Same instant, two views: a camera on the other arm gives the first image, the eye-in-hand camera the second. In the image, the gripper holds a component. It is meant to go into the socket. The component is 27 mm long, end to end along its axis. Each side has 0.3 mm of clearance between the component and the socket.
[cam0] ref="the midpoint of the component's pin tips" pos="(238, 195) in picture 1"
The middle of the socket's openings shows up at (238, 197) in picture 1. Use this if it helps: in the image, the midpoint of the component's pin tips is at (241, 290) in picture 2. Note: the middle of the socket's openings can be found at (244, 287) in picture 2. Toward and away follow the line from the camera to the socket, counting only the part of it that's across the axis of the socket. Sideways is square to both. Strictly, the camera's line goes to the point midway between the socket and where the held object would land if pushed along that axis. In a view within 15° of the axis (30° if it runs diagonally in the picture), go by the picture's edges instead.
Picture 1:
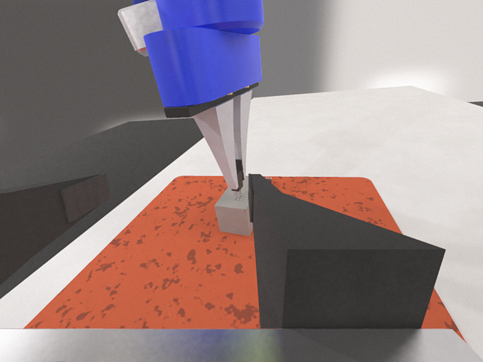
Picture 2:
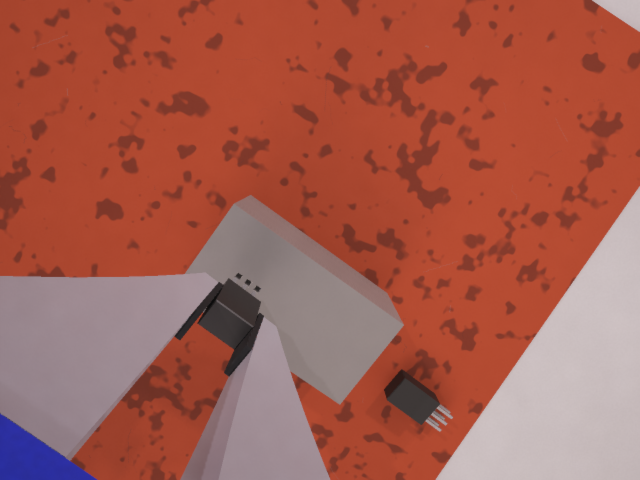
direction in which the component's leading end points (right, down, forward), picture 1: [0.08, 0.88, 0.46]
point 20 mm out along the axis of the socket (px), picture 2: (232, 308)

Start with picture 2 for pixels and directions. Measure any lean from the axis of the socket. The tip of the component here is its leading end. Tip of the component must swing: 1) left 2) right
2

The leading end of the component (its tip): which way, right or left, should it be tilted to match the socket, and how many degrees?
Right, 2°

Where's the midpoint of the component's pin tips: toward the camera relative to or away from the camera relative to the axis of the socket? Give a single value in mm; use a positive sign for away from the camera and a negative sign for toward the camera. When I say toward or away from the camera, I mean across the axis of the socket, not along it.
0
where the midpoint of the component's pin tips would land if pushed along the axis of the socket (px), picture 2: (242, 287)
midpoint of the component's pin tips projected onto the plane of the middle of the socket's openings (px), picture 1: (238, 198)
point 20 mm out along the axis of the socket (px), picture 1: (235, 181)
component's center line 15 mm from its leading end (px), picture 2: (233, 308)
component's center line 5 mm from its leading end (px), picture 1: (237, 191)
